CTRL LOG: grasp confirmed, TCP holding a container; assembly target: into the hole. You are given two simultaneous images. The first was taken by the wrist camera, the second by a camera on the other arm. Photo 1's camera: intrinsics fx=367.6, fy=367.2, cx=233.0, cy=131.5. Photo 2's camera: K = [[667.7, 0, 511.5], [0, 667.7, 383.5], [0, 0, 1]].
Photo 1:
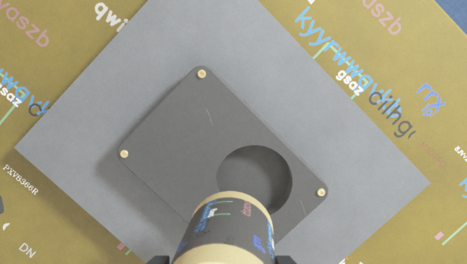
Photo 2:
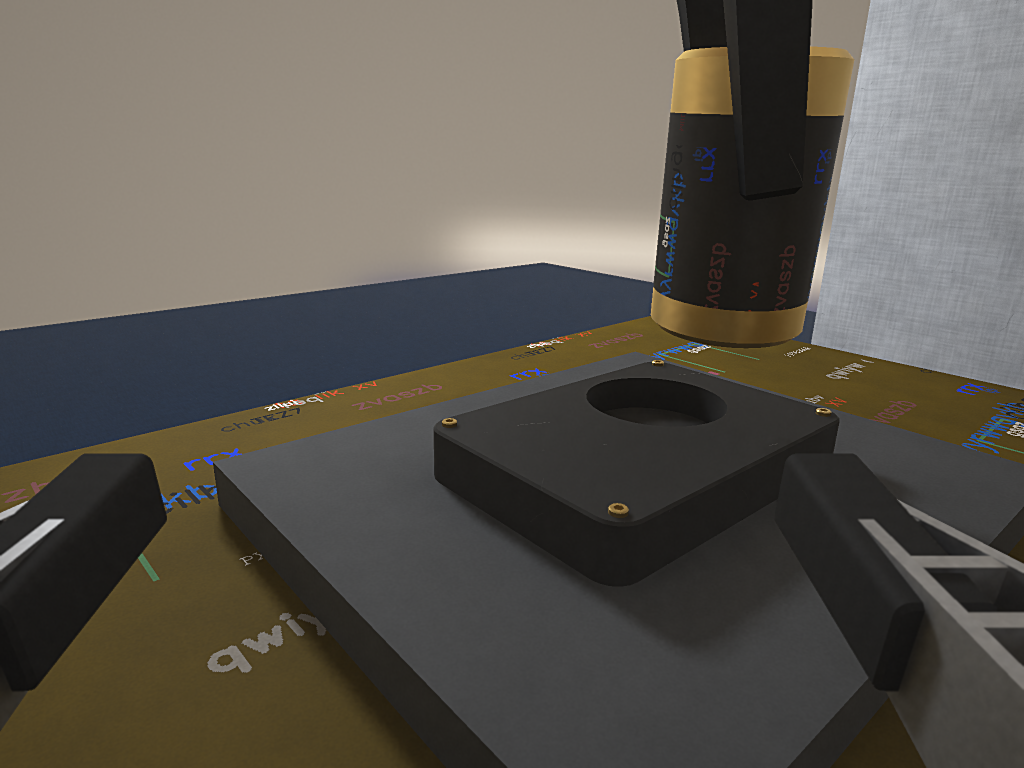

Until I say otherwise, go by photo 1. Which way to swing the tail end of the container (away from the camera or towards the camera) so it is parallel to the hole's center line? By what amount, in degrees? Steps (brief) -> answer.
Leading end at [231, 228]
30 mm back along its center line: [226, 259]
If it were straight, that would be at [231, 259]
The difference has a component of 0.5 px towards the camera
At about 2.14 px/mm, that's 0.5 / 2.14 = 0.2 mm
Its tail end leans asin(0.2 / 30) = 0° that way
Final answer: 0°
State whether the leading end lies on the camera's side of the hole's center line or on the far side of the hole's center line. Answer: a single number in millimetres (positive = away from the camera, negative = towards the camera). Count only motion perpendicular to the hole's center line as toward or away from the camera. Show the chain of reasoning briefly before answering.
Photo 1: leading end at [231, 228], hole at [254, 182]
Photo 2: leading end at [723, 325], hole at [655, 399]
Let g be the gap along the axis, d the offset away from photo 1's camera, and s the offset to the right in photo 1
s ≈ -14.0 mm
In photo 1 it looks 21.2 mm out along the axis: 0.32 g + 0.94 d + 0.1 s = 21.2
In photo 2 it looks 23.2 mm out along the axis: 0.94 g + 0.08 d + 0.33 s = 23.2
Solving: g = 28.4 mm, d = 14.4 mm
Final answer: +14.4
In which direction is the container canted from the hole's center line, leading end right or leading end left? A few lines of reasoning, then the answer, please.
Leading end at [231, 228]
30 mm back along its center line: [226, 259]
If it were straight, that would be at [231, 259]
The difference has a component of 4.8 px left
At about 2.33 px/mm, that's 4.8 / 2.33 = 2.1 mm
Its tail end leans asin(2.1 / 30) = 4° that way, so its leading end points right
Final answer: right
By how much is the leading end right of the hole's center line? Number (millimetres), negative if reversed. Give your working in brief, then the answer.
Leading end at [231, 228], hole at [254, 182]
Gap along the axis ≈ 28.4 mm
Pushed straight in, it lands at [231, 207]
Its miss has a component of 24.0 px left
Scale that way ≈ 1.72 px/mm
Offset = 24.0 / 1.72 = 14.0 mm
Final answer: -14.0
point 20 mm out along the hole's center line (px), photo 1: [256, 194]
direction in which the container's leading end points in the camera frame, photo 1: [0.07, -0.18, 0.98]
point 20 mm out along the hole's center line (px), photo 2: [661, 339]
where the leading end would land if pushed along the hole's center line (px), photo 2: [711, 416]
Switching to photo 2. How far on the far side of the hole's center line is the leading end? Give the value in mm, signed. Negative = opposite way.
-9.6
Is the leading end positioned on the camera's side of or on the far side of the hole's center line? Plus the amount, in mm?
9.6 mm to the camera's side
